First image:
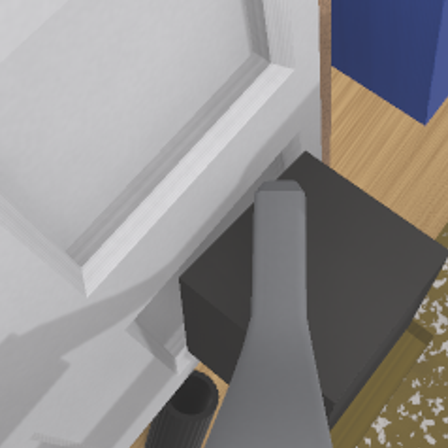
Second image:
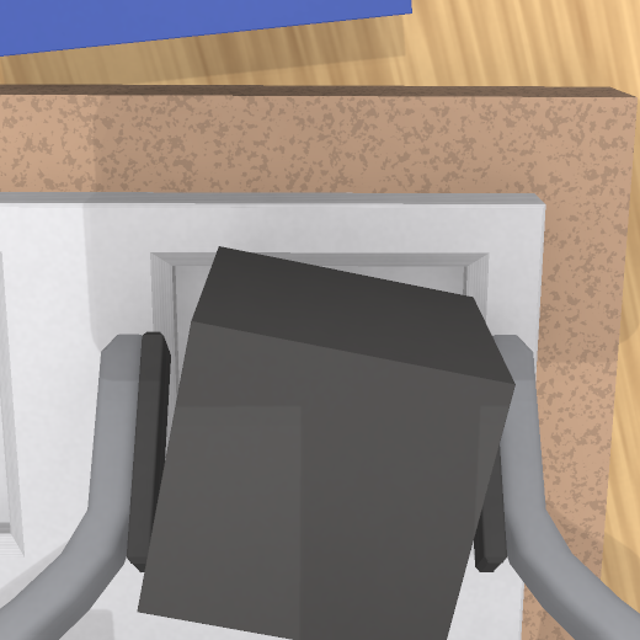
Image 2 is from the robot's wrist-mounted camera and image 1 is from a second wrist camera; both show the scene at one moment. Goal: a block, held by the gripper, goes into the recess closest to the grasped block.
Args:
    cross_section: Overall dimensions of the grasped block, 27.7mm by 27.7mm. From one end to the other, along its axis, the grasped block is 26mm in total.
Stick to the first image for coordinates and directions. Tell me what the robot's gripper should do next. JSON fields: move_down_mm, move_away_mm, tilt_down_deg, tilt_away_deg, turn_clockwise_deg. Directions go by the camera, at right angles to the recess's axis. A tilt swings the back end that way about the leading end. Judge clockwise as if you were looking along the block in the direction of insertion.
{"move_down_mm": 2.3, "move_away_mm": -0.5, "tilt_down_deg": 0, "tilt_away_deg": 0, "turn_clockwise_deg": -12}
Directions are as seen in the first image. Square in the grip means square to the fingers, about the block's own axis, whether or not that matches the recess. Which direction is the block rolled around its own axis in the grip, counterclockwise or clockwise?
clockwise
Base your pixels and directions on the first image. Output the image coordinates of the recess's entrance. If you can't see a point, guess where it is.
(233, 265)
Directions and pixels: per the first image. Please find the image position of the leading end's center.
(243, 254)
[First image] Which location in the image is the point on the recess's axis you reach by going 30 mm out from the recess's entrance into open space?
(389, 386)
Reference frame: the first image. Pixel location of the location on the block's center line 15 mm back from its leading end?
(318, 312)
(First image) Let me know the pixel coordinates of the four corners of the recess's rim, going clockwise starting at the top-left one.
(291, 146), (299, 225), (183, 364), (139, 321)
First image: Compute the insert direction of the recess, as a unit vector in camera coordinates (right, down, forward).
[-0.78, -0.56, 0.28]
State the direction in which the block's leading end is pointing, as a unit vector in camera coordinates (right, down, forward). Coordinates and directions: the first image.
[-0.78, -0.56, 0.28]
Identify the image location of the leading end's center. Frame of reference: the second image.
(320, 391)
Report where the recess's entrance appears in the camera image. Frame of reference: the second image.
(319, 410)
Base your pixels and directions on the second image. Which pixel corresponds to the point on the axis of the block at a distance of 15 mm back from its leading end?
(320, 447)
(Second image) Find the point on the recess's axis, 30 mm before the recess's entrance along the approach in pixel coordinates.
(319, 547)
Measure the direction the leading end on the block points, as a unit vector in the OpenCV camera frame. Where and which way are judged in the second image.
[-0.01, -0.26, 0.97]
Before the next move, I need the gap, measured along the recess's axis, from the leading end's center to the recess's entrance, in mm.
0.1
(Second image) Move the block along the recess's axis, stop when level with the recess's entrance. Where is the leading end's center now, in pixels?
(320, 390)
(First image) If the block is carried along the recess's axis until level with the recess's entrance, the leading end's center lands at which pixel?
(242, 254)
